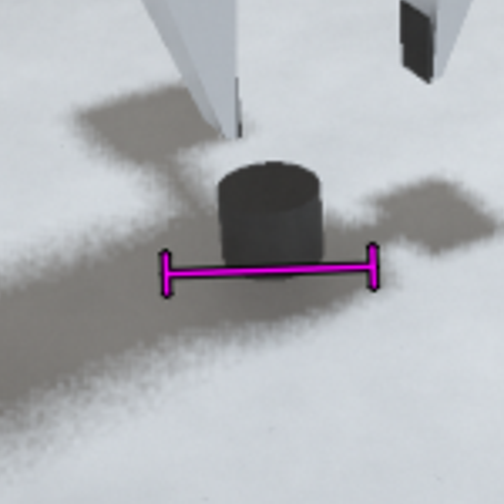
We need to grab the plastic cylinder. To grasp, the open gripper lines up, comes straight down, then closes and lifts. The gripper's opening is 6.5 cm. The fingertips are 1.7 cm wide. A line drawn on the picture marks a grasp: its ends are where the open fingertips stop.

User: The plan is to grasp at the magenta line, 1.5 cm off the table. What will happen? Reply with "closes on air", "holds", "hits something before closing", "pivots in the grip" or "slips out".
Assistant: closes on air
